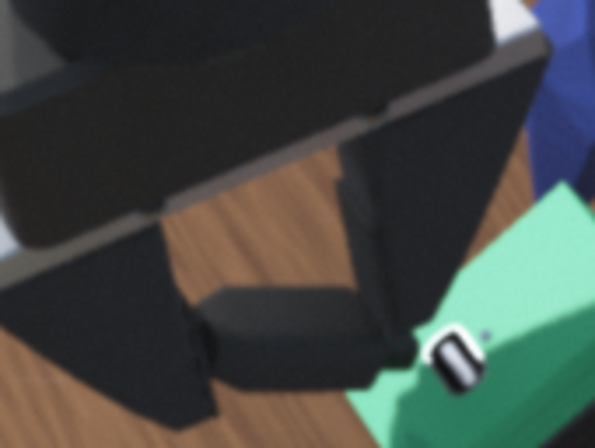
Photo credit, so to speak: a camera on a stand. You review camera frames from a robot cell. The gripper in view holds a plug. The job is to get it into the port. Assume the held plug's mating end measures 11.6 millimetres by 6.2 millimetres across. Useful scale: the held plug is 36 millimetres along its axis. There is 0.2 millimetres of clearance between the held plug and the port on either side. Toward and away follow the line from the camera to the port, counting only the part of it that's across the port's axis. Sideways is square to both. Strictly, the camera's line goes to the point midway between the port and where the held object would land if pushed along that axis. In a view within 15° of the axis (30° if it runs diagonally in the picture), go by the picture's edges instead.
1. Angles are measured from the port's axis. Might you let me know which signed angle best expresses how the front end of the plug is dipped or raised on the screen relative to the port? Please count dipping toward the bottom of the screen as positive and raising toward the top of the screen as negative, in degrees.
-32.7°

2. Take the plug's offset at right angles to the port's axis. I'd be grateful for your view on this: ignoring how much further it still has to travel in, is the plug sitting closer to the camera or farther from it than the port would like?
farther

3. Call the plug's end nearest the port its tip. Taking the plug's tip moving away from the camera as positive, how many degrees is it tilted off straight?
-5.8°
